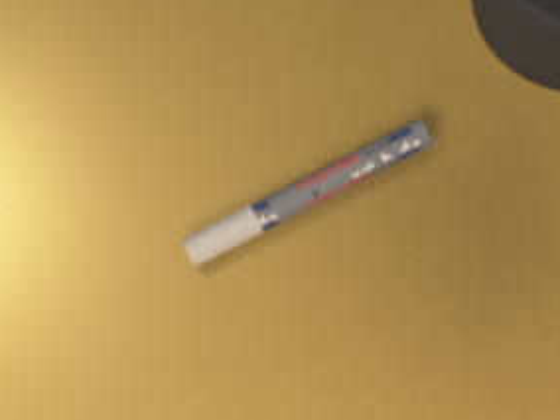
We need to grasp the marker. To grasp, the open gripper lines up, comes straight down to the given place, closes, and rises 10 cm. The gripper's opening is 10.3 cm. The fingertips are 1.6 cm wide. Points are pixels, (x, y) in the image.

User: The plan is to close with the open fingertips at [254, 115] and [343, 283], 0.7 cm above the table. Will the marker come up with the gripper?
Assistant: Yes
